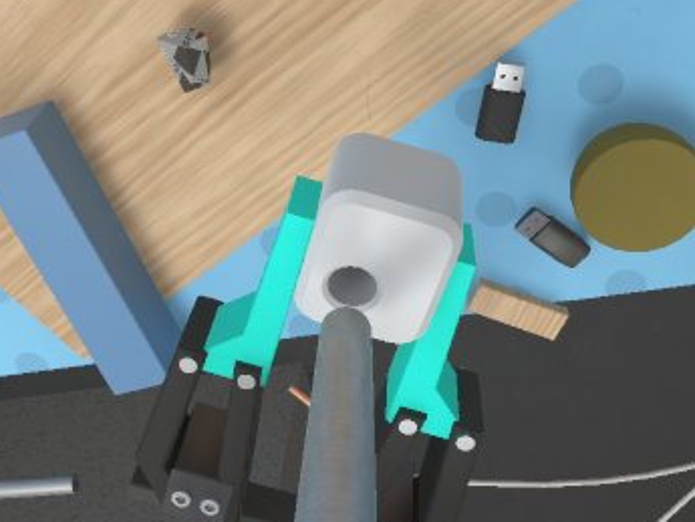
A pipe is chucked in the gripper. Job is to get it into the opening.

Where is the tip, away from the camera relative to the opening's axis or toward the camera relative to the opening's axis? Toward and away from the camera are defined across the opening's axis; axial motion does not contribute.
Away
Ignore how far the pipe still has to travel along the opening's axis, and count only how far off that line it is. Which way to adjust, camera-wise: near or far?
Near.
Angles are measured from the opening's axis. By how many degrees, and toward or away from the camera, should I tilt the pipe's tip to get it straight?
21.6 degrees, toward the camera.
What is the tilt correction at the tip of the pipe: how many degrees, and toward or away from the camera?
21.6° toward the camera
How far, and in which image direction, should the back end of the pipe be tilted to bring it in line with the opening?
1.9° to the left
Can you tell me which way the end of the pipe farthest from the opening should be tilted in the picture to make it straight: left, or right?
Left
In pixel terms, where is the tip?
[345, 331]
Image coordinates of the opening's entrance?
[351, 289]
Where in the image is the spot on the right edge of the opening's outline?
[376, 293]
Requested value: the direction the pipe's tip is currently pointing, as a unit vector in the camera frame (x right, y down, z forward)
[0.06, -0.17, 0.98]
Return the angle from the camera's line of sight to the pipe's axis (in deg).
20.1
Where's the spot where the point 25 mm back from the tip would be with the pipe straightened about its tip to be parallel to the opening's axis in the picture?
[332, 417]
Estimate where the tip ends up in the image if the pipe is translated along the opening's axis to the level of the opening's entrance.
[351, 297]
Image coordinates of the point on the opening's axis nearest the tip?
[346, 324]
